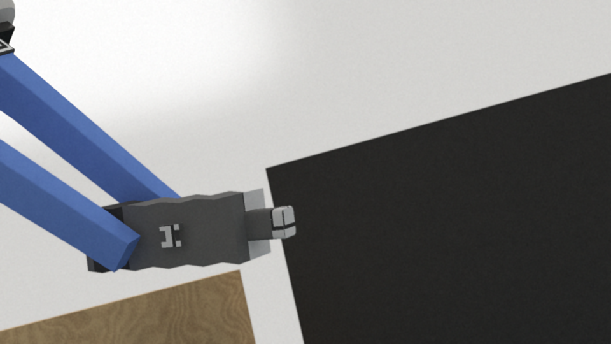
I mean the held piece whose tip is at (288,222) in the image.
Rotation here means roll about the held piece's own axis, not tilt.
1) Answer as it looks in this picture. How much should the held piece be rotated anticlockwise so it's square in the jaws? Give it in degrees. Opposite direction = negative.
+11
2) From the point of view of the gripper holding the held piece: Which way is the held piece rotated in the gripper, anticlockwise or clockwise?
Anticlockwise
